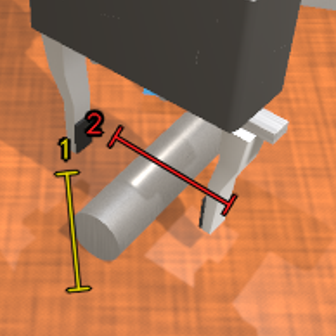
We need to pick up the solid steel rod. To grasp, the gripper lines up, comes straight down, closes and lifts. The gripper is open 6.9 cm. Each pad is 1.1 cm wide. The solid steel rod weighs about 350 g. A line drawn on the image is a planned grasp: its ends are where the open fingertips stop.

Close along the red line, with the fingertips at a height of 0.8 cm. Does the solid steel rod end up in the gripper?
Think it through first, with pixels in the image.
Open fingertips: [115, 136] and [229, 204]
Way in: clear.
The fingers overlap it by 1.8 cm from their tips.
Width at the pads: 2.6 cm
Once gripped, the pads press on it about 5° from head-on.
Weight: about 350 g
Center of mass: [151, 182], 1.7 cm horizontally from the middle of where it's gripped
The pads can hold that.
Answer: Yes.
